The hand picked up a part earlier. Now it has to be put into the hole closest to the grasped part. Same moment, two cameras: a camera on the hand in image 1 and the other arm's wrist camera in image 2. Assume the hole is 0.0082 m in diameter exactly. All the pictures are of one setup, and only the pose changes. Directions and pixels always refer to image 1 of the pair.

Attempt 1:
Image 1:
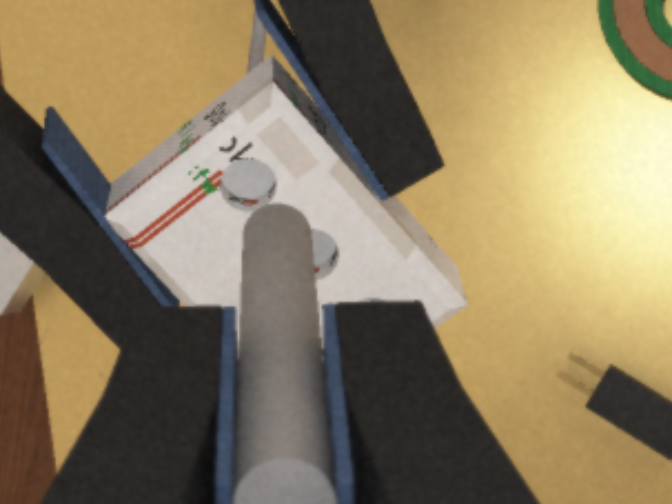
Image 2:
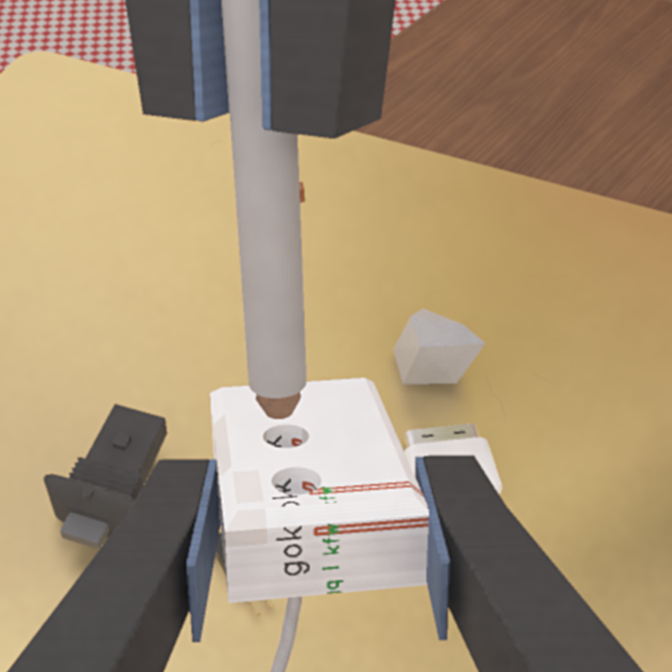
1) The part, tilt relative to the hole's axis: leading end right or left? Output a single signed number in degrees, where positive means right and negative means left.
0.2
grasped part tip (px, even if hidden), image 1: (276, 222)
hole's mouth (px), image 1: (248, 185)
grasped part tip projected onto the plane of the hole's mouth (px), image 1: (275, 193)

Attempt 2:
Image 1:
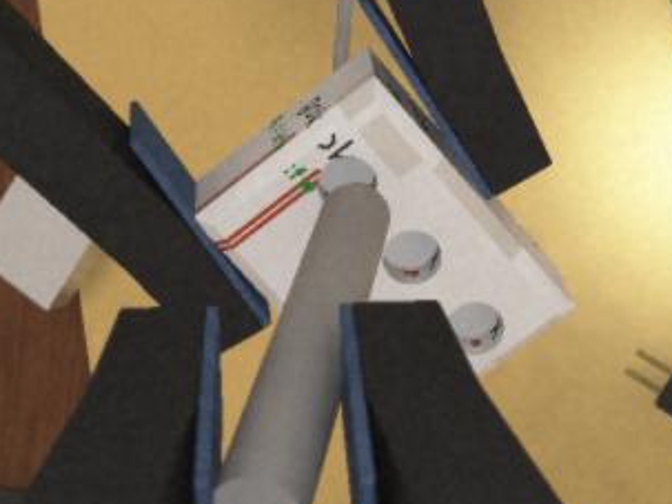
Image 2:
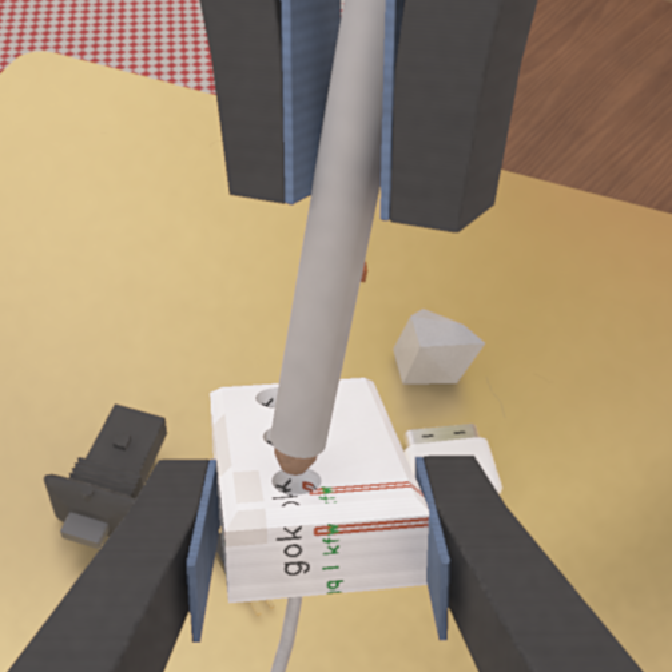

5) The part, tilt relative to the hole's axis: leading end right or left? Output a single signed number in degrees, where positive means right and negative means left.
10.6
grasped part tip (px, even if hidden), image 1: (361, 199)
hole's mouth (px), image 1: (347, 184)
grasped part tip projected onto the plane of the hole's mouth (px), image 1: (360, 196)
